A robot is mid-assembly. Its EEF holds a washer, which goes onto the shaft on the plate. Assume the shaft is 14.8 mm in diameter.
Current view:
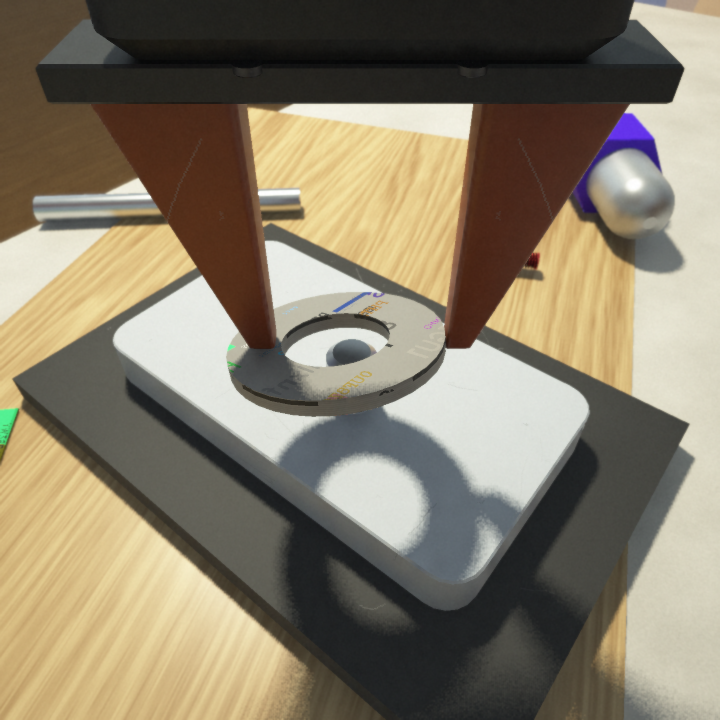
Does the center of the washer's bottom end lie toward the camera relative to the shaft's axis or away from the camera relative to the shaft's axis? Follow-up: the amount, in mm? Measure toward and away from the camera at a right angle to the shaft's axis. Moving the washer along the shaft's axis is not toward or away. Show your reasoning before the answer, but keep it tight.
Bottom at [337, 353], shaft at [351, 352]
Gap along the axis ≈ 14.2 mm
Pushed straight on, it lands at [338, 391]
Its miss has a component of 39.4 px toward the camera
Scale that way ≈ 2.66 px/mm
Offset = 39.4 / 2.66 = 14.8 mm
=> 14.8 mm toward
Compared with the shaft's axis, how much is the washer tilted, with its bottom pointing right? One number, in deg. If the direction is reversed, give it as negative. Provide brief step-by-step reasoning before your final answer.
Bottom at [337, 353]
10 mm back along its center line: [332, 317]
If it were straight, that would be at [336, 322]
The difference has a component of 3.8 px left
At about 4.24 px/mm, that's 3.8 / 4.24 = 0.9 mm
Its top leans asin(0.9 / 10) = 5° that way, so its bottom points right
=> 5
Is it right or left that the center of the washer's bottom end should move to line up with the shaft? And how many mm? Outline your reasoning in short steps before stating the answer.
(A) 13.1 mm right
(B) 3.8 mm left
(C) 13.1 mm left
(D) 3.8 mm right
Bottom at [337, 353], shaft at [351, 352]
Gap along the axis ≈ 14.2 mm
Pushed straight on, it lands at [338, 391]
Its miss has a component of 13.9 px left
Scale that way ≈ 3.68 px/mm
Offset = 13.9 / 3.68 = 3.8 mm
=> D
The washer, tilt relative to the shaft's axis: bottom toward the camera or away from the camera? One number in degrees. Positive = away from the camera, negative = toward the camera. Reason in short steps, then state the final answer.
If it were straight, the washer would be seen about 45° from end-on
It's seen about 60° from end-on
Its top leans 60 - 45 = 15° away from the camera, so its bottom points toward the camera
=> -15
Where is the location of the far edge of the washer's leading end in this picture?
[339, 306]
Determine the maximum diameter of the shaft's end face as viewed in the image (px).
38
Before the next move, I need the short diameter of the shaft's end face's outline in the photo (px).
27
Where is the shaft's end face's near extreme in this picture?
[352, 365]
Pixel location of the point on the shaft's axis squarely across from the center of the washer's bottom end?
[351, 313]
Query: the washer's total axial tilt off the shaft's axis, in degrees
15
